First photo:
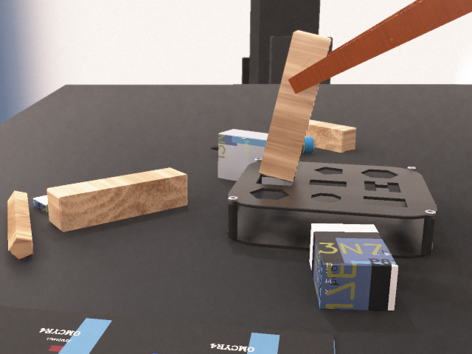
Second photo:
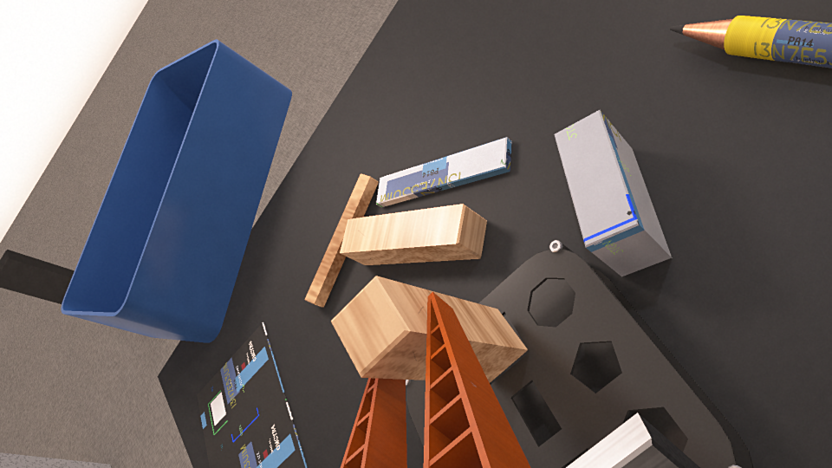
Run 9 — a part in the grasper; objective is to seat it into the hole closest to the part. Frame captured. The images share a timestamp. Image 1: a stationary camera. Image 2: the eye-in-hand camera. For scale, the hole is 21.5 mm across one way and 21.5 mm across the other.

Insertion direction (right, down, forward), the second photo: [0.63, 0.37, 0.68]

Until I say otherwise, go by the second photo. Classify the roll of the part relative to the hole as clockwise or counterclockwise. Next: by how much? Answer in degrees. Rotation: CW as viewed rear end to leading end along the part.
Counterclockwise, 1 degree
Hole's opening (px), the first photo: (275, 179)

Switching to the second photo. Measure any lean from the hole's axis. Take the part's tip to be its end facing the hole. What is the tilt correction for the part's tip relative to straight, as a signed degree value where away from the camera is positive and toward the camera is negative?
-10°

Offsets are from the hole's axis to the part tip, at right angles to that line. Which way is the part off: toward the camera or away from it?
Toward the camera, 1 mm.

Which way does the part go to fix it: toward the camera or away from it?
Away from the camera, 1 mm.
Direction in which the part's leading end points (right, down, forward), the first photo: [-0.22, 0.93, 0.31]
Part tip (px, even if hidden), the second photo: (494, 345)
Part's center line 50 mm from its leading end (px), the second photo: (429, 335)
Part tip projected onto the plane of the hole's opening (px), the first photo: (277, 179)
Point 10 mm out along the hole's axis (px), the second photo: (483, 341)
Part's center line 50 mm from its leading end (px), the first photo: (298, 93)

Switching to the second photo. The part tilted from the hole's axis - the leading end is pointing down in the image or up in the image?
Up

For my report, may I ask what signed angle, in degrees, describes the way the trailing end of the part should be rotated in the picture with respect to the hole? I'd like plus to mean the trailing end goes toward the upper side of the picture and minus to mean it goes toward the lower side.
+7°
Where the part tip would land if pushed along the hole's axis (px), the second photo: (499, 347)
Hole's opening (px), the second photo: (497, 347)
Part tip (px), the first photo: (277, 174)
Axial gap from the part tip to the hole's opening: 3 mm
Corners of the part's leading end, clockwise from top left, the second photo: (465, 342), (498, 312), (525, 349), (491, 379)
